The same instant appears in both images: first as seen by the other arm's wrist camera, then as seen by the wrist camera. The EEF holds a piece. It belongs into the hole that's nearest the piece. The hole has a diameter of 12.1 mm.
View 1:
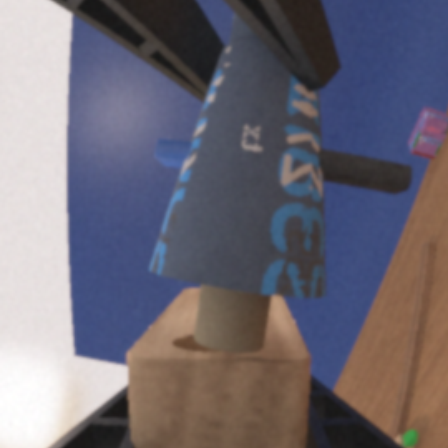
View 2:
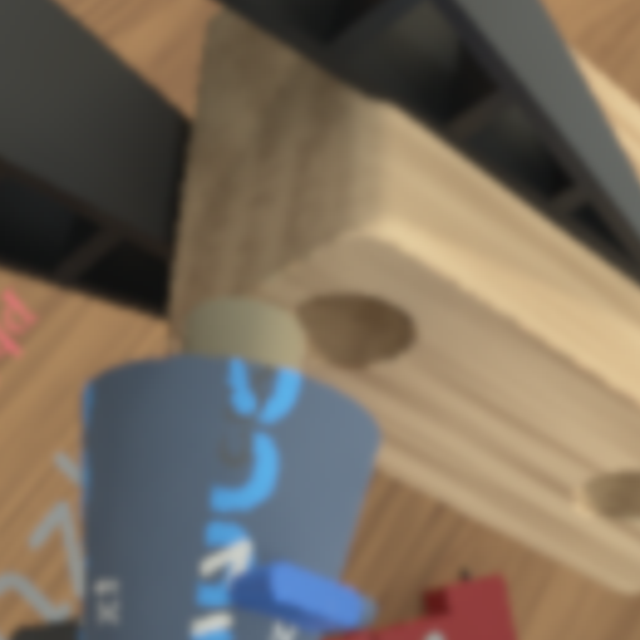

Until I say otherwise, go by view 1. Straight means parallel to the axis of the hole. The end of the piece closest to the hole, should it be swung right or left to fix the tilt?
It should be swung right.
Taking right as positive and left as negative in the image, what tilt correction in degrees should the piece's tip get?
8°
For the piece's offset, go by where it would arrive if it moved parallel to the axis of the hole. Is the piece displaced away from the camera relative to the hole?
No
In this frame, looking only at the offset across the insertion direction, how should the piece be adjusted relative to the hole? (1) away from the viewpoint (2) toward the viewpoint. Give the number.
1
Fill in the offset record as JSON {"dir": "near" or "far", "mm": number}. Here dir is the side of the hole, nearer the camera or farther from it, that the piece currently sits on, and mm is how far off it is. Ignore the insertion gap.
{"dir": "near", "mm": 9}
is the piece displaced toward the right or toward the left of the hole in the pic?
toward the right
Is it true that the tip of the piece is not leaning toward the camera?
No
